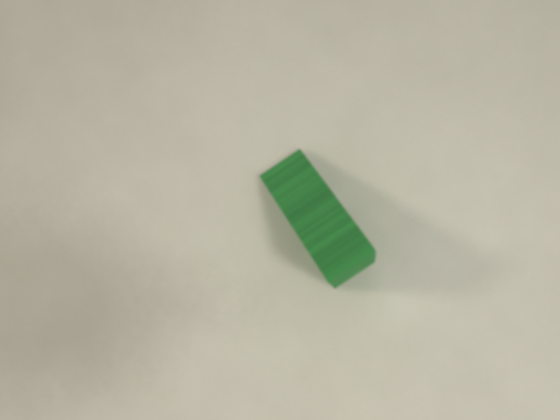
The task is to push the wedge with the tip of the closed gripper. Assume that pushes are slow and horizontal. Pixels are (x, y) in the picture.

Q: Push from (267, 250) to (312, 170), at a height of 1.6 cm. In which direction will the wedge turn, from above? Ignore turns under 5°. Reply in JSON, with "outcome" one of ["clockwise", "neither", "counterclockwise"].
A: {"outcome": "clockwise"}
